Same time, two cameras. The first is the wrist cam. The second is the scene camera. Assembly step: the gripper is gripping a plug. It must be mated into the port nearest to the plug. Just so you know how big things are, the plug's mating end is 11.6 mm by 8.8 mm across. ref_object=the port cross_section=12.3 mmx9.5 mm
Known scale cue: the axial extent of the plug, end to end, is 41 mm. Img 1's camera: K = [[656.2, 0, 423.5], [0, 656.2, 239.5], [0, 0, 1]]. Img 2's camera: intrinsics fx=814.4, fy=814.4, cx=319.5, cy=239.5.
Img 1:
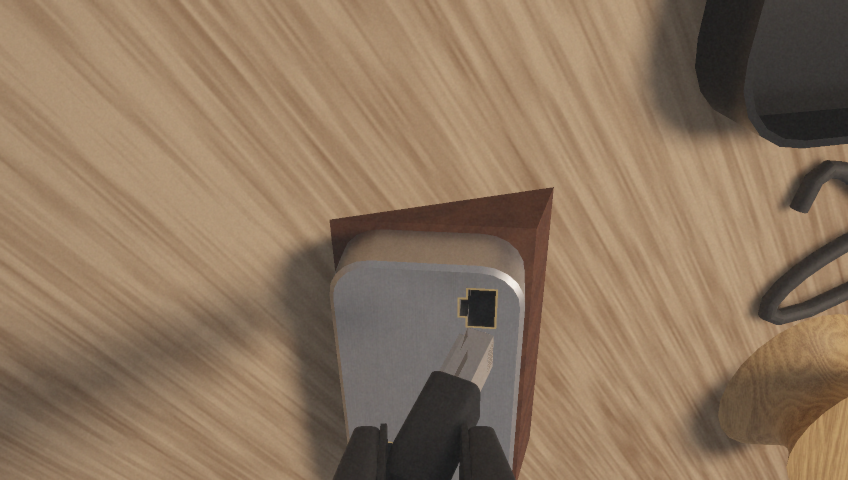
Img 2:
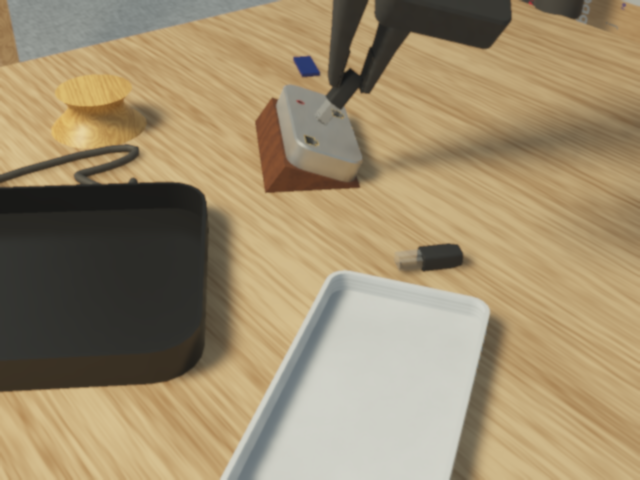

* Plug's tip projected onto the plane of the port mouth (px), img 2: [309, 142]
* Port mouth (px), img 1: [481, 308]
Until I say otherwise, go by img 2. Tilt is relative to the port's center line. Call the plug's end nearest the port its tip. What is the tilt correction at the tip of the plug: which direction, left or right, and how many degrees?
Right, 15°
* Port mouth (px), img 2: [310, 140]
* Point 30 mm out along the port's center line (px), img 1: [475, 390]
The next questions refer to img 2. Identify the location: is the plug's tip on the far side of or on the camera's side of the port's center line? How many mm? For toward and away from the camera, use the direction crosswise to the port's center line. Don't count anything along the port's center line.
3 mm to the camera's side
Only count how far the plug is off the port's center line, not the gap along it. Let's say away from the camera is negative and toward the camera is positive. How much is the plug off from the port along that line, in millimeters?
+3 mm
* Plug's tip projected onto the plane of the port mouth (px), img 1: [483, 301]
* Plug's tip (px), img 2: [319, 120]
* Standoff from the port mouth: 18 mm
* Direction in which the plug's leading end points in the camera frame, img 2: [-0.62, 0.75, 0.24]
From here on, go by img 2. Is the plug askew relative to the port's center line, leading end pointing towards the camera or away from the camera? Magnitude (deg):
14 degrees towards
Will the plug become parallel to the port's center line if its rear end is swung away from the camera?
No
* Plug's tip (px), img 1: [480, 346]
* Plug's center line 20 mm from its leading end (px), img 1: [447, 411]
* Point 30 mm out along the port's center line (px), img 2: [326, 103]
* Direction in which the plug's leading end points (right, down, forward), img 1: [0.42, -0.61, 0.67]
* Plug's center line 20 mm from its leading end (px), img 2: [337, 97]
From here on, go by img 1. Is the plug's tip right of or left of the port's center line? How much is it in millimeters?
0 mm
